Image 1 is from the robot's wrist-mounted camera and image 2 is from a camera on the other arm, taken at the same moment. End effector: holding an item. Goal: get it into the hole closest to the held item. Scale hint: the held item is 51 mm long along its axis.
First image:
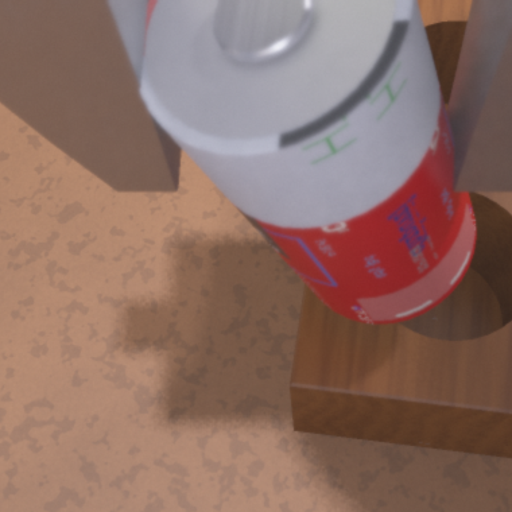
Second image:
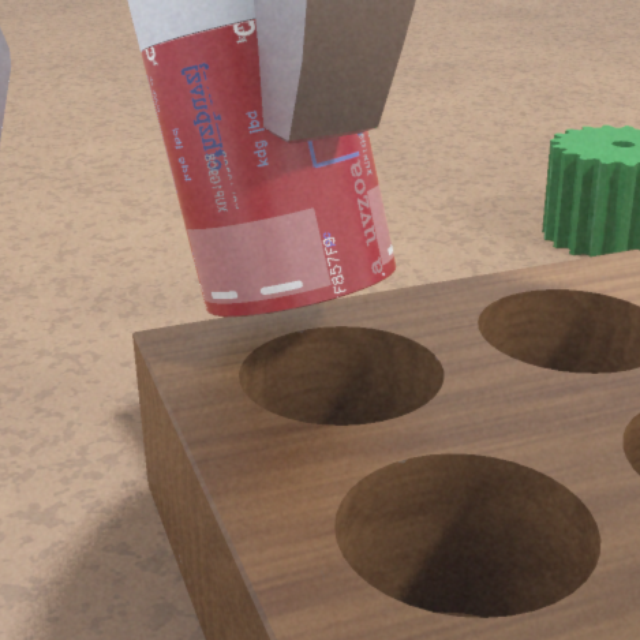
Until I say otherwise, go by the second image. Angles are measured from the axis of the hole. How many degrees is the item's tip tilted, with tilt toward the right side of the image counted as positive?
12°

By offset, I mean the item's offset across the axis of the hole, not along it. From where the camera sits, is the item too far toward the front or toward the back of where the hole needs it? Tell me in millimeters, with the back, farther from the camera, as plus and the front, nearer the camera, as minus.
+9 mm

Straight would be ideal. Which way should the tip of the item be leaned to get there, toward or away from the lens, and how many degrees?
Away from the lens, 13°

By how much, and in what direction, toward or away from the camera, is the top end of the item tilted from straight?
13° away from the camera

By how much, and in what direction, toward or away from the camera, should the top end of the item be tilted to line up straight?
13° toward the camera

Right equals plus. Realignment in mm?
5 mm

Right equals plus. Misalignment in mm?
-5 mm
